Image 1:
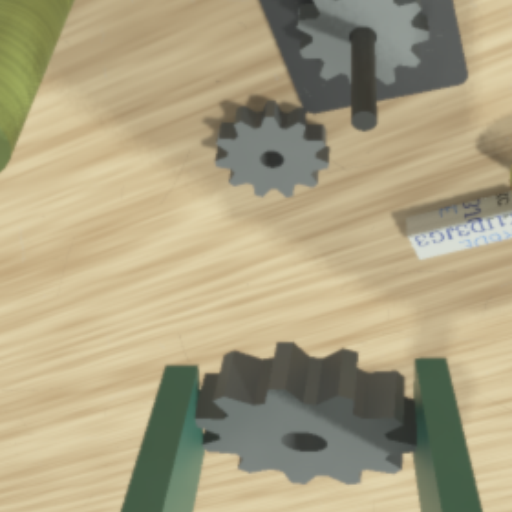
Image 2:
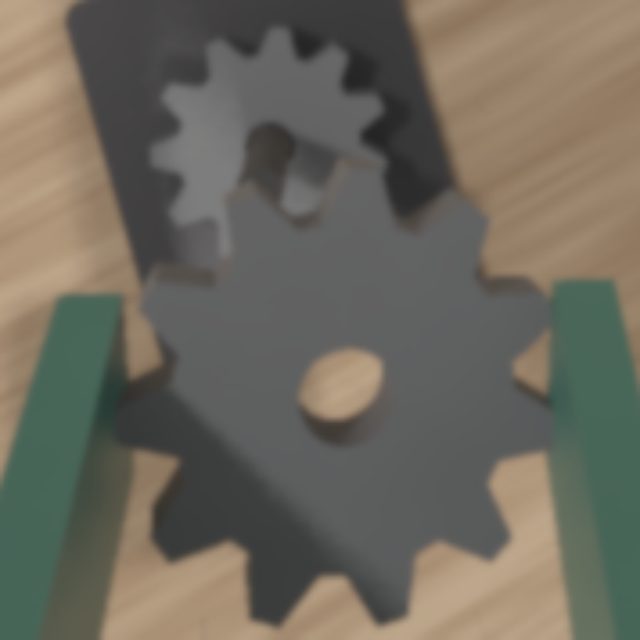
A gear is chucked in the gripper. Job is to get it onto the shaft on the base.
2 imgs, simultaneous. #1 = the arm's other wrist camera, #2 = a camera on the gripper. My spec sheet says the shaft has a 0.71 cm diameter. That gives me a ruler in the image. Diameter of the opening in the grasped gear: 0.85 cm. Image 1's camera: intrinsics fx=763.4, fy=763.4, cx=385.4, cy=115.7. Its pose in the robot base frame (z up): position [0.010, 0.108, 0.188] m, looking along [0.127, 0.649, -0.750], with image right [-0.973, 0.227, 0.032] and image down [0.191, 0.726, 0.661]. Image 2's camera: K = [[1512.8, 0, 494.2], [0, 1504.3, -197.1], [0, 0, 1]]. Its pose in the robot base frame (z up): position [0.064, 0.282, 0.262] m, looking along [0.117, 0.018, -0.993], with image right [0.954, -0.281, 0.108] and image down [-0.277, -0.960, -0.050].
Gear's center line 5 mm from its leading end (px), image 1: (306, 423)
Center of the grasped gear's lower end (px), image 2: (337, 372)
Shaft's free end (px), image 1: (364, 121)

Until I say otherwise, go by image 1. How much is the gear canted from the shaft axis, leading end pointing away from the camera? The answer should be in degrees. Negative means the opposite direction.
-3

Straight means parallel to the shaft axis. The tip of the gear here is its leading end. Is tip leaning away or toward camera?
toward
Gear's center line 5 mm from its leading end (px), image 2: (342, 387)
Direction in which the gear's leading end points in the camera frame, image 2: [-0.20, 0.10, 0.97]

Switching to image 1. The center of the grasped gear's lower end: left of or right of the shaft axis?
Left

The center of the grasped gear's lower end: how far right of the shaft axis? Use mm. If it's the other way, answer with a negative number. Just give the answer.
-11.0
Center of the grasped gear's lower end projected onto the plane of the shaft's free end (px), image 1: (323, 117)
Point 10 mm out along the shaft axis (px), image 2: (256, 207)
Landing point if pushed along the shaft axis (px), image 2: (334, 198)
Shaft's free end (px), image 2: (259, 192)
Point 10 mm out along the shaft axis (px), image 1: (364, 147)

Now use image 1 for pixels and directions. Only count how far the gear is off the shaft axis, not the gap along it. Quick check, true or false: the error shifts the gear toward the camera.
True
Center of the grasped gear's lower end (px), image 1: (310, 396)
